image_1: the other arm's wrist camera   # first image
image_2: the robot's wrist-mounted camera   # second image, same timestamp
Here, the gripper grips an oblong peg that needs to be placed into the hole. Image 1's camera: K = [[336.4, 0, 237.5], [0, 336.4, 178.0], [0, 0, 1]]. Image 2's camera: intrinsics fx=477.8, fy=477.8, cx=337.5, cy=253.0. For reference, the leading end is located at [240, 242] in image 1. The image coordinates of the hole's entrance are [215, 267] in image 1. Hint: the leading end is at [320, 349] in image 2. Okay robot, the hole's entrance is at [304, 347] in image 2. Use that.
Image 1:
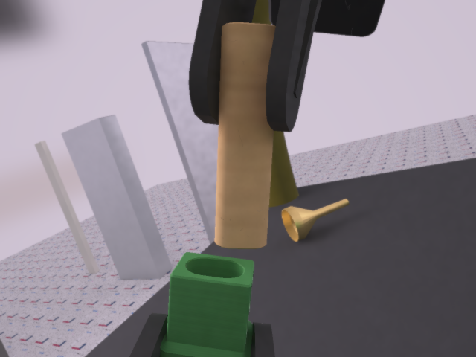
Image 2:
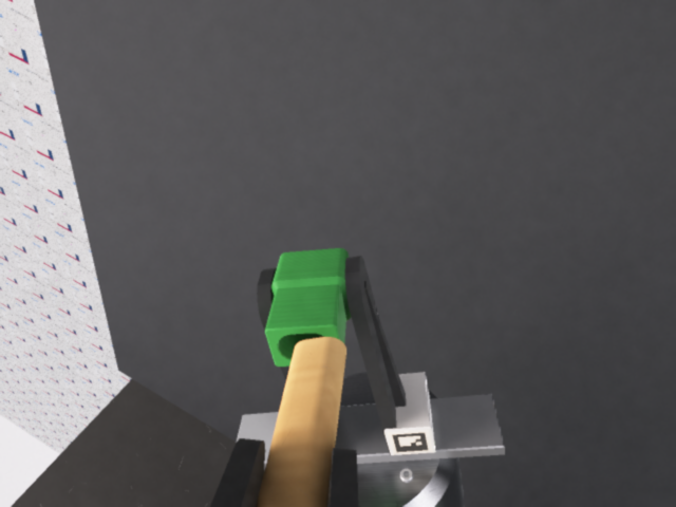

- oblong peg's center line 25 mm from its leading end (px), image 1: [245, 147]
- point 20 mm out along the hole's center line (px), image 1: [221, 190]
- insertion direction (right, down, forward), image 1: [-0.09, 0.98, 0.19]
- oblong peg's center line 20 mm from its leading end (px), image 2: [308, 416]
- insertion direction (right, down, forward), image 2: [0.06, -0.56, 0.82]
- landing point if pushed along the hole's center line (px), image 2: [322, 334]
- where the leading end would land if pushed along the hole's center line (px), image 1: [238, 262]

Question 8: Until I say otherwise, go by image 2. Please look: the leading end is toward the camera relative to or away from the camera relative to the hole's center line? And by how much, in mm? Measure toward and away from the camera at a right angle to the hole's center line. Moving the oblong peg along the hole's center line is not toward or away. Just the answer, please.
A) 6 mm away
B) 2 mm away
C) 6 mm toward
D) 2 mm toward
C

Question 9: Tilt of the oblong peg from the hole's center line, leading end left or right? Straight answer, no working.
right

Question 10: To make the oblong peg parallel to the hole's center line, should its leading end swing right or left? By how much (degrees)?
2 deg left

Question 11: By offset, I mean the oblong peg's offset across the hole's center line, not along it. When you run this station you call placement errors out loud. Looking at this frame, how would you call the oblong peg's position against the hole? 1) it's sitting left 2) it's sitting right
2

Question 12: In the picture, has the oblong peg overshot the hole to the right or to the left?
It has overshot to the right.

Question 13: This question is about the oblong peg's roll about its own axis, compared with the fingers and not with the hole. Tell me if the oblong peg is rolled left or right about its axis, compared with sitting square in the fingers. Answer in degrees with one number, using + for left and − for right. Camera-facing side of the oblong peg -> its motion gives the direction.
+22

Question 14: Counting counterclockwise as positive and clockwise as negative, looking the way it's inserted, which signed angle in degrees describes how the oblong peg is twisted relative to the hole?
10°

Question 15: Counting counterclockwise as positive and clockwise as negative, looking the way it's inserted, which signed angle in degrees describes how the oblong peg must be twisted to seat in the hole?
-10°
